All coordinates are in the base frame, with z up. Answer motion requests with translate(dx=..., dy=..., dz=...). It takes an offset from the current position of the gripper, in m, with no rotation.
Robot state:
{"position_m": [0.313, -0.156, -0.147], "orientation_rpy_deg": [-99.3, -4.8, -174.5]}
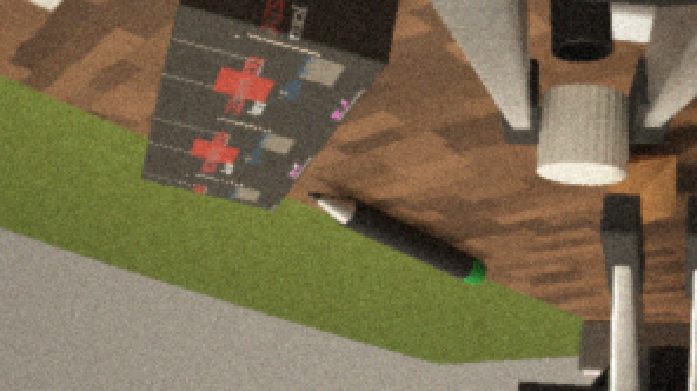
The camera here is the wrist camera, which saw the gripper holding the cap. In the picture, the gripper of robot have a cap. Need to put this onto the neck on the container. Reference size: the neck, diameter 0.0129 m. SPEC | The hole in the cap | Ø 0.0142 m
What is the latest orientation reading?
[-99.3, -4.8, -174.5]
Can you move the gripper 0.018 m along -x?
translate(dx=-0.018, dy=0.000, dz=0.000)
